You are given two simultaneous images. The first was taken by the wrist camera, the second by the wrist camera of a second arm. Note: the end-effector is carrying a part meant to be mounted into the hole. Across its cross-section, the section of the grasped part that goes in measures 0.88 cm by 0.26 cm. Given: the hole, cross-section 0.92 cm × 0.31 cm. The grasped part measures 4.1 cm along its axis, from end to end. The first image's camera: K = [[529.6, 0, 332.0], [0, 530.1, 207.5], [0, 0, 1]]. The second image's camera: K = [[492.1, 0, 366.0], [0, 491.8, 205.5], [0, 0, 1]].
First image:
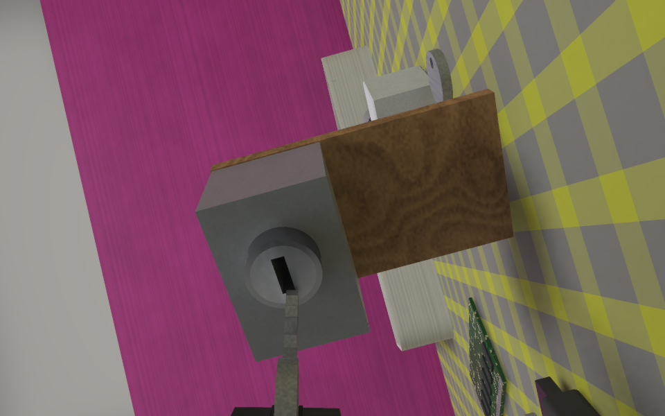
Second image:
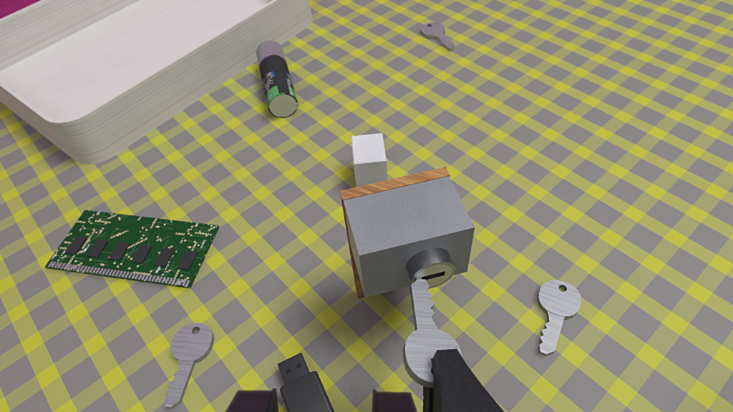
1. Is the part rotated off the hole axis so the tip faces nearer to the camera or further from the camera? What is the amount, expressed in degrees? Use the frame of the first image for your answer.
Nearer, 12°
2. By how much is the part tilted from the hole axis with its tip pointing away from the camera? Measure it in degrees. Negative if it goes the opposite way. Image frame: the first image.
-12
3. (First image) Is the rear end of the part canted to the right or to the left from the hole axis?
Left
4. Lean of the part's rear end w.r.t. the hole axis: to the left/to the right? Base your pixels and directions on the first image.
Left
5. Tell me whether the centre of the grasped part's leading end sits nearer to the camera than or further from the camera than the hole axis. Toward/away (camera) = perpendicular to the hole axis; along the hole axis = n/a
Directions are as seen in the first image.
Further
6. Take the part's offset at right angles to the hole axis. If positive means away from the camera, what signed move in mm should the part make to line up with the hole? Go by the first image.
-4.7 mm
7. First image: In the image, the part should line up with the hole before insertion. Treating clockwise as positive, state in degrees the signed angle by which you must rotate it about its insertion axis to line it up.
-15°
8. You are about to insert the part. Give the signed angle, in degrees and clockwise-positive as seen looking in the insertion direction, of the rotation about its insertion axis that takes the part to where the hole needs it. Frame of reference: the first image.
-15°
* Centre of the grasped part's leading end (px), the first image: (292, 294)
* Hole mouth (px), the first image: (283, 275)
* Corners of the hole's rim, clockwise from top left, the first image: (270, 259), (284, 256), (295, 290), (282, 293)
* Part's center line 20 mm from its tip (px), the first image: (289, 366)
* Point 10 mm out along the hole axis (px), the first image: (282, 300)
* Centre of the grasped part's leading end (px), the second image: (420, 281)
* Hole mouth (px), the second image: (433, 276)
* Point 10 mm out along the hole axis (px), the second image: (442, 298)
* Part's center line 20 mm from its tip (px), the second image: (428, 327)
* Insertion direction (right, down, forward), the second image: [-0.24, -0.74, 0.63]
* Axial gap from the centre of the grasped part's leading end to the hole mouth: 0.5 mm
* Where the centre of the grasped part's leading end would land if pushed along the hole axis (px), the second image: (420, 280)
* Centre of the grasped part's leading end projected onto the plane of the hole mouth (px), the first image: (292, 293)
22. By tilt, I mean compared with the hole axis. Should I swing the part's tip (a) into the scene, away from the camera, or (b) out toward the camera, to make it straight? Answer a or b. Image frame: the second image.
b
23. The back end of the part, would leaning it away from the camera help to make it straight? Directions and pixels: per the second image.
Yes
